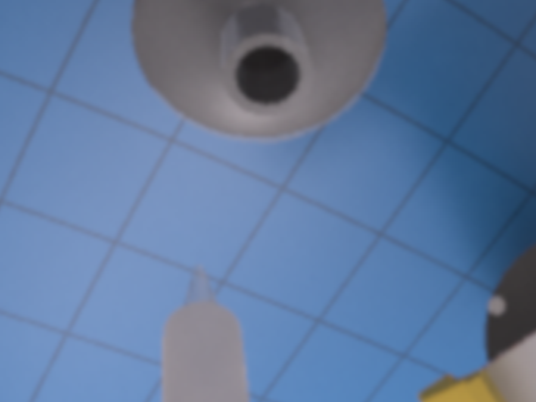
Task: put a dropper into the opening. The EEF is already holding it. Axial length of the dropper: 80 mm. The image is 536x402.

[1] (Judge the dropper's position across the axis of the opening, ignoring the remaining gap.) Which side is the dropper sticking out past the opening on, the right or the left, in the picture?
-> left
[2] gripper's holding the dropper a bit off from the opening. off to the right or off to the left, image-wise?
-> to the left
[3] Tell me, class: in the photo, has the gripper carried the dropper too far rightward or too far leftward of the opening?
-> It has carried it too far leftward.
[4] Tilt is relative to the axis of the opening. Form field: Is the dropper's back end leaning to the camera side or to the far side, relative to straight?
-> The back end leans 4° to the camera side.
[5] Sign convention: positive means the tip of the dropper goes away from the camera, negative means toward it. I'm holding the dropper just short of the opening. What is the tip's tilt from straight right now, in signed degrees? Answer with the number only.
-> 4
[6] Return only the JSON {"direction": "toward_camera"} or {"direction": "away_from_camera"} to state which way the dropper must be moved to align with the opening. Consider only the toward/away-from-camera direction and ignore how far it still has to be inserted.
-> {"direction": "toward_camera"}
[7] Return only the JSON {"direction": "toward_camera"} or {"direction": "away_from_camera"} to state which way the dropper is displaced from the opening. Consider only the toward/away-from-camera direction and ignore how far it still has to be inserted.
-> {"direction": "away_from_camera"}
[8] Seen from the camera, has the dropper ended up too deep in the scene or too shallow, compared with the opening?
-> Too deep
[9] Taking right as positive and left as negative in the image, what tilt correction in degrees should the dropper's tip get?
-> 2°
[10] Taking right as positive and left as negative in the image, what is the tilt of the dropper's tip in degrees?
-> -2°
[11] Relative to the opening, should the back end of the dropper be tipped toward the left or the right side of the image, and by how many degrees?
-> Toward the left side, 2 degrees
